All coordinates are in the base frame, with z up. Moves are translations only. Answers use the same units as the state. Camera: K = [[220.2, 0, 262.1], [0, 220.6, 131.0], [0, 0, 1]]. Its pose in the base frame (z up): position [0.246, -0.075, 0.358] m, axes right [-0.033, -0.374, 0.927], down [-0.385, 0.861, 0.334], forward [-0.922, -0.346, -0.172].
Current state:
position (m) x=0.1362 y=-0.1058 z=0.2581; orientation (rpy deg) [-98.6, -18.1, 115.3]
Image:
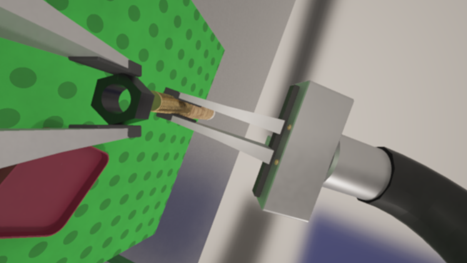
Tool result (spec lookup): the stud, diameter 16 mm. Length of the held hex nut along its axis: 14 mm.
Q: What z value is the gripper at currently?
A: 0.2581 m
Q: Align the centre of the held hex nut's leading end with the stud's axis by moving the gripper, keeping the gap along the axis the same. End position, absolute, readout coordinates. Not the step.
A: x=0.1376 y=-0.1075 z=0.2538
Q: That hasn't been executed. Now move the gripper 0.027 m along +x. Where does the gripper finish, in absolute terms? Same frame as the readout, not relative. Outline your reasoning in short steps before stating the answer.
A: Now at x=0.1362 y=-0.1058 z=0.2581
Move by x=0.0270 y=0.0000 z=0.0000
x: 0.1362 + 0.0270 = 0.1632
y: -0.1058 + 0.0000 = -0.1058
z: 0.2581 + 0.0000 = 0.2581
So: x=0.1632 y=-0.1058 z=0.2581
